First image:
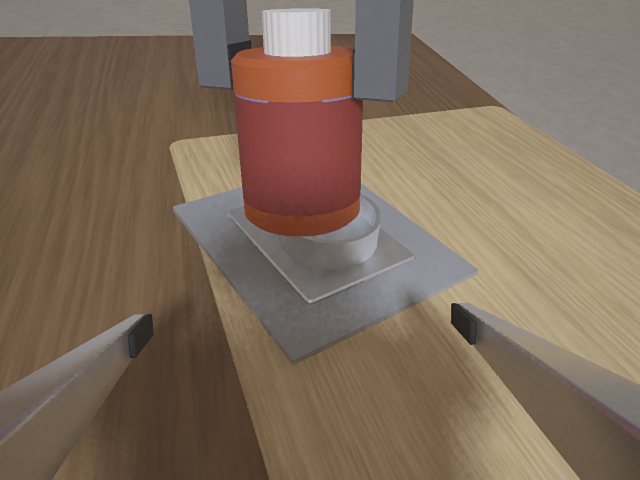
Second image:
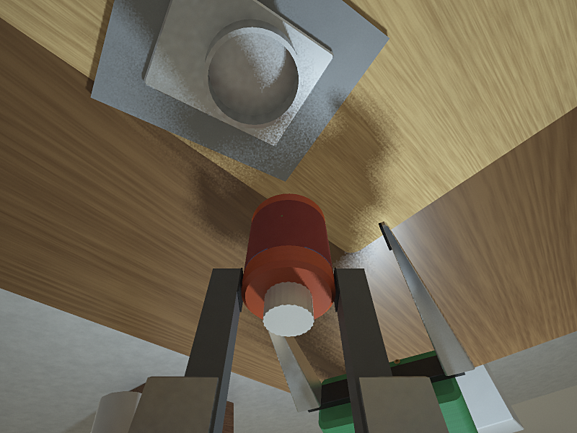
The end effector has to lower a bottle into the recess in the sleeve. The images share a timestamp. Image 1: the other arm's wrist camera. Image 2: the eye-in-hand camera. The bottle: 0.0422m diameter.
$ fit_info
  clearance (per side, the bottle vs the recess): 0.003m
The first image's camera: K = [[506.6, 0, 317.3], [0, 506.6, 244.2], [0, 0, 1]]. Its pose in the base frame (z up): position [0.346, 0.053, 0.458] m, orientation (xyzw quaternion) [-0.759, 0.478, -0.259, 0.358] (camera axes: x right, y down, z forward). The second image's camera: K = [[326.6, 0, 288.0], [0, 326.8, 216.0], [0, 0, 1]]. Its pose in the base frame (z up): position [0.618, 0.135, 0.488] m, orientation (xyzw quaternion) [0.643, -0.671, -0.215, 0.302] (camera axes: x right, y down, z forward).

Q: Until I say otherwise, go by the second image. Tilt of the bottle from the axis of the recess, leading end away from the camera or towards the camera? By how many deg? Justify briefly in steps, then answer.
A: If it were straight, the bottle would be seen about 45° from end-on
It's seen about 37° from end-on
Its tail end leans 45 - 37 = 8° towards the camera, so its leading end points away from the camera
So: 8 deg away
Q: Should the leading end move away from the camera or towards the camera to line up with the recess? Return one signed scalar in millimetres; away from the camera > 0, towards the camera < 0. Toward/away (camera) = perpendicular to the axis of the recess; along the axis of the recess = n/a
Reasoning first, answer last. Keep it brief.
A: The second image: leading end at [288, 222], recess at [254, 83]
The first image: leading end at [302, 213], recess at [330, 212]
Let g be the gap along the axis, d the offset away from the second image's camera, and s the offset to the right in the second image
s ≈ 5.7 mm
In the second image it looks 76.4 mm out along the axis: 0.35 g + 0.93 d - 0.04 s = 76.4
In the first image it looks -1.1 mm out along the axis: 0.83 g - 0.54 d - 0.13 s = -1.1
Solving: g = 42.7 mm, d = 66.3 mm
So: -66.3
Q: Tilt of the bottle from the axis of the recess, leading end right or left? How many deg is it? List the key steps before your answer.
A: Leading end at [288, 222]
50 mm back along its center line: [288, 288]
If it were straight, that would be at [302, 296]
The difference has a component of 12.2 px left
At about 2.16 px/mm, that's 12.2 / 2.16 = 5.6 mm
Its tail end leans asin(5.6 / 50) = 6° that way, so its leading end points right
So: 6 deg right
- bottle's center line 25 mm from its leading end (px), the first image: [300, 147]
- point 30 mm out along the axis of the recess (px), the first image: [334, 161]
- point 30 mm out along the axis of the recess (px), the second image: [257, 107]
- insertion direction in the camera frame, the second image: [-0.13, -0.68, 0.73]
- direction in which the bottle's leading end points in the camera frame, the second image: [0.00, -0.58, 0.81]
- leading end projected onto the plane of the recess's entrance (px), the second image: [280, 179]
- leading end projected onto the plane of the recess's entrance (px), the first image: [299, 297]
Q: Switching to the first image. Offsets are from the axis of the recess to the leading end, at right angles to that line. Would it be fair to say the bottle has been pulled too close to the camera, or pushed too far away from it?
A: pulled
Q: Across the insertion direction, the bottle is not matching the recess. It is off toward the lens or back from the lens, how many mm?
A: Toward the lens, 65.1 mm.
